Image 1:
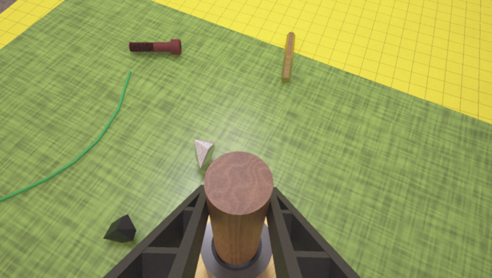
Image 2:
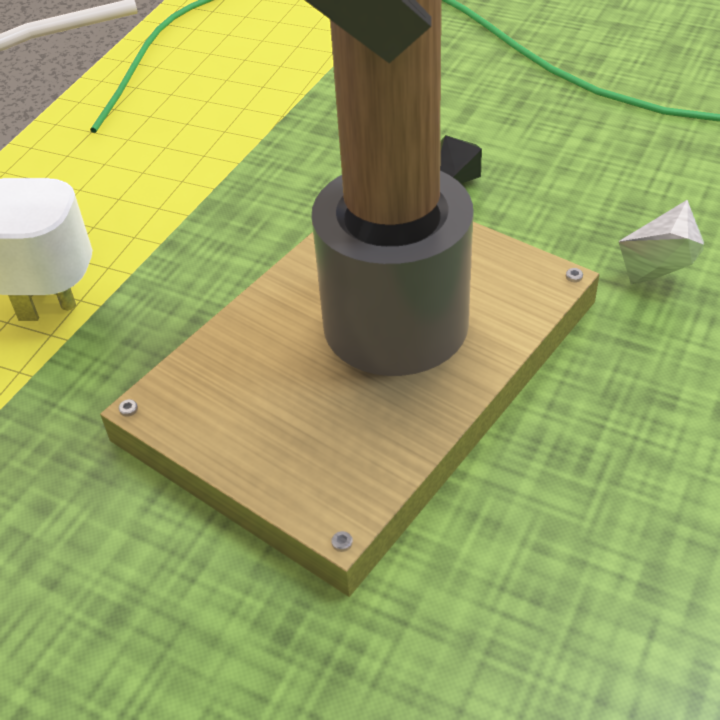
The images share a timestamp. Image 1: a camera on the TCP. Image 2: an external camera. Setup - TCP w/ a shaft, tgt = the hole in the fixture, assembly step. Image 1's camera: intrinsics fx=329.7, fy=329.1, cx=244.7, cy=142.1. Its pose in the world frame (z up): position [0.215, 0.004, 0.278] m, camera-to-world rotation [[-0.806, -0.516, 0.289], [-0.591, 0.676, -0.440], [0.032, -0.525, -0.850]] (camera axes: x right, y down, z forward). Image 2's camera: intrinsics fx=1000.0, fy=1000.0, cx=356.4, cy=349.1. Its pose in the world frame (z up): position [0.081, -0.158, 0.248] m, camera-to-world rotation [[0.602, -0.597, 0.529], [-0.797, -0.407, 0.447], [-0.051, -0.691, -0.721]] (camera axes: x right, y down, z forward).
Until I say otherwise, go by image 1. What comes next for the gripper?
It's lined up and straight, so guide it straight in.
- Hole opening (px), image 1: [236, 244]
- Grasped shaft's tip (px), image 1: [236, 241]
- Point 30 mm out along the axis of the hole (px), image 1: [237, 228]
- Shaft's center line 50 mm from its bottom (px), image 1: [237, 210]
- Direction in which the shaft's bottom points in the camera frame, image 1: [-0.03, 0.52, 0.85]
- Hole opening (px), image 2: [392, 210]
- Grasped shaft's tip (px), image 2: [391, 193]
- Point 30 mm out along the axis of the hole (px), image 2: [388, 109]
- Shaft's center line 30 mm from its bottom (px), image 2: [388, 89]
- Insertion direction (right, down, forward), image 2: [0.05, 0.69, 0.72]
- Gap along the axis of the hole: 5 mm
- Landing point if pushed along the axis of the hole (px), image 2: [392, 209]
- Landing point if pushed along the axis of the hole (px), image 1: [236, 244]
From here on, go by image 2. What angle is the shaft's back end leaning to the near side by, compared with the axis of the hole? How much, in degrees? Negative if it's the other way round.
0
